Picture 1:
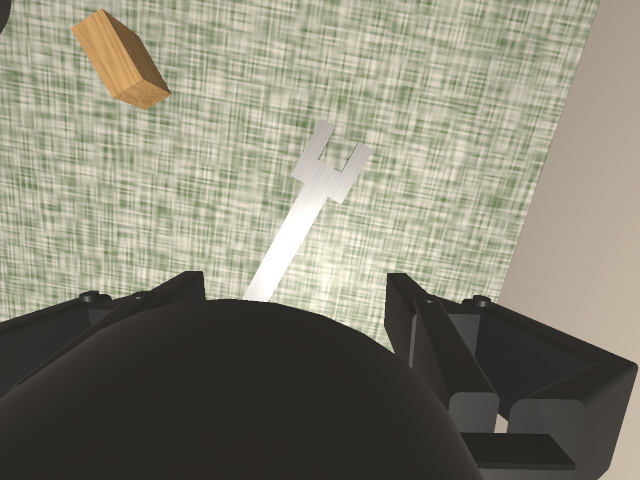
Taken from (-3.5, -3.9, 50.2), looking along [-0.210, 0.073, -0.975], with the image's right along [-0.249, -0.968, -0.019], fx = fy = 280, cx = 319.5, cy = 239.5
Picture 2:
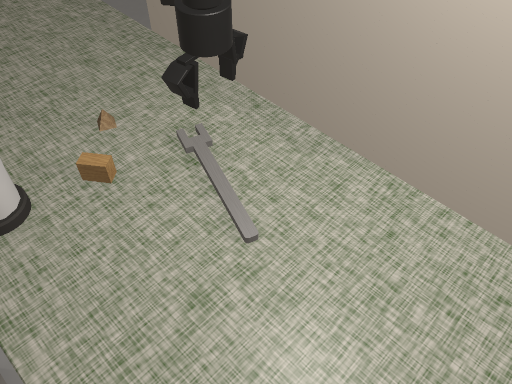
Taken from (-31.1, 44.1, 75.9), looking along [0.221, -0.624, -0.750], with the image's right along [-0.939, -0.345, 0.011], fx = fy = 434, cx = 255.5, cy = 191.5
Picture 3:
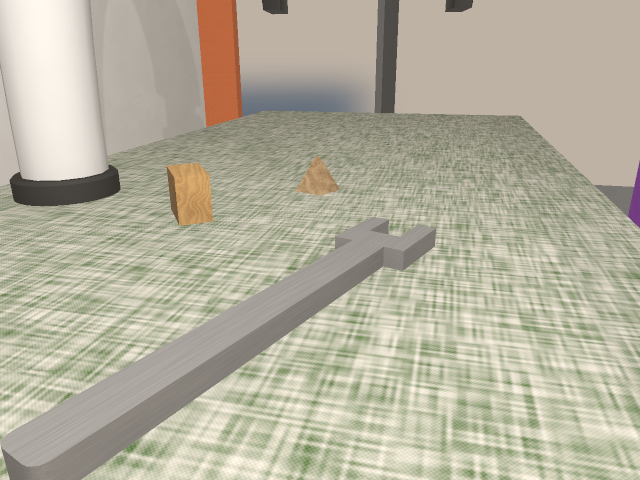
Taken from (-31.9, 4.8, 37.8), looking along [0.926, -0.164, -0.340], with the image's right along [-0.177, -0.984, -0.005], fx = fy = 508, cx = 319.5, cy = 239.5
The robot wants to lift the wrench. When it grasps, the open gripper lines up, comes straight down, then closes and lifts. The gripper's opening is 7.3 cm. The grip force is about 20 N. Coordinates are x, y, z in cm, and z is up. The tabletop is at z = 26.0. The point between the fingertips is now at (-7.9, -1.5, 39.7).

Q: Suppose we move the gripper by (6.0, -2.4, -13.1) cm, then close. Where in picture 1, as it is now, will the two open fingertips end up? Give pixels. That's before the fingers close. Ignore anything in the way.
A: (276, 157) and (366, 157)

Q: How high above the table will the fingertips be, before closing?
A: 0.6 cm

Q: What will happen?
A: A finger hits the wrench on the way in.
